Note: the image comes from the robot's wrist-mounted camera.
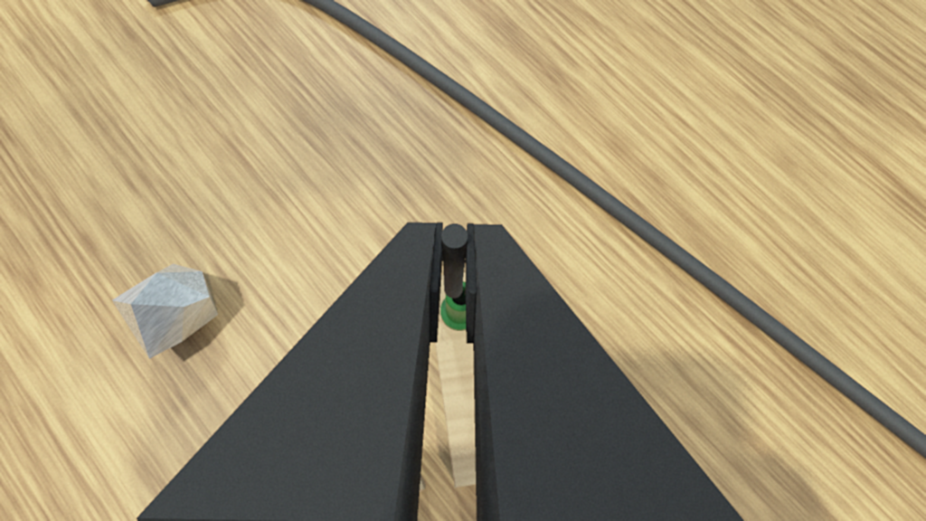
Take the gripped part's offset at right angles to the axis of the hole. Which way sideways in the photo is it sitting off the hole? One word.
left
